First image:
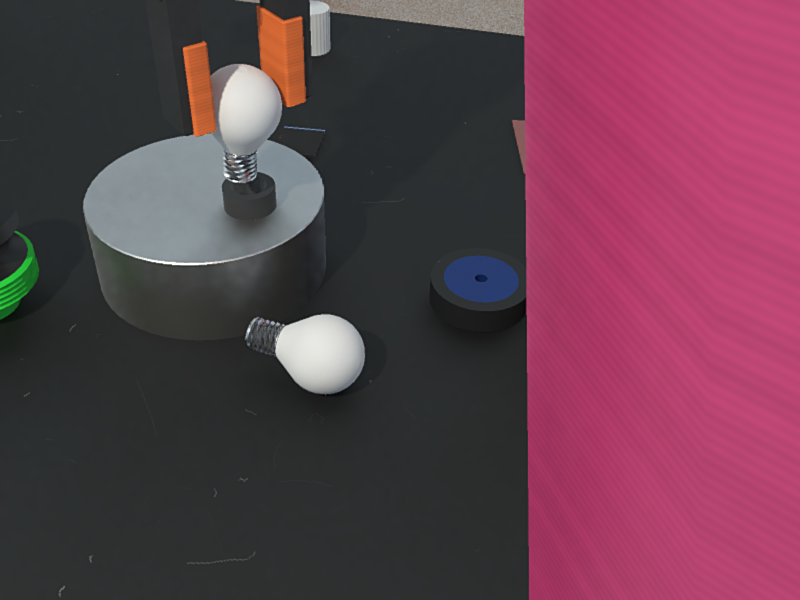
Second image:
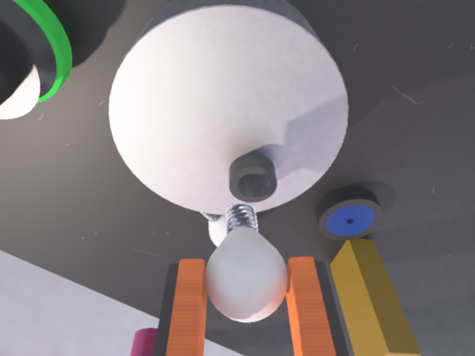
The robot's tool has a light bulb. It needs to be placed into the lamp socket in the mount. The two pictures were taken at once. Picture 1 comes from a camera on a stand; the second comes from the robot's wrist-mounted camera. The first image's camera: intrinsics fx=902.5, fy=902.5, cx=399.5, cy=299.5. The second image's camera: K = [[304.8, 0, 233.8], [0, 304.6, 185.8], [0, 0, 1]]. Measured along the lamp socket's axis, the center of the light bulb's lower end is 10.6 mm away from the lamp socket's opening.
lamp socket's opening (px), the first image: (248, 185)
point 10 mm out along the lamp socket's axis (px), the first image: (246, 165)
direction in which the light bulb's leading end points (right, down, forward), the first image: [-0.13, 0.73, 0.67]
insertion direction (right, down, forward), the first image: [-0.03, 0.77, 0.64]
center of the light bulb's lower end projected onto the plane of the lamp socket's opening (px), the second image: (239, 194)
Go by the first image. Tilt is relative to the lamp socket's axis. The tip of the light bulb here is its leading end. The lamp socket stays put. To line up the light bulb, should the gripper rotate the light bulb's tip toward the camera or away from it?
Rotate the tip 4° toward the camera.
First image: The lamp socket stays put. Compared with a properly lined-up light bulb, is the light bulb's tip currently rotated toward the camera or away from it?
The tip is rotated 4° away from the camera.
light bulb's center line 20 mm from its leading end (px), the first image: (240, 133)
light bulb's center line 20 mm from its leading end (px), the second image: (243, 249)
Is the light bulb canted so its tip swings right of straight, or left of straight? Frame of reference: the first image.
Left
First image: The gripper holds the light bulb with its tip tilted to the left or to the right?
The tip is tilted to the left.
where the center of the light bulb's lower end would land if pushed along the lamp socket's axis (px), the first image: (242, 195)
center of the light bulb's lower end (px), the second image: (240, 210)
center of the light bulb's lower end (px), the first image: (240, 174)
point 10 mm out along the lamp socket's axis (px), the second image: (254, 200)
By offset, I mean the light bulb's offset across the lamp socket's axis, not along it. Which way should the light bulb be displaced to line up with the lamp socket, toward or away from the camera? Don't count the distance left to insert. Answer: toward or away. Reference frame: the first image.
away
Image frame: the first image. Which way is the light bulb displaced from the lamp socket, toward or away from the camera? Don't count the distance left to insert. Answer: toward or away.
toward
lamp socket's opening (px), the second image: (253, 185)
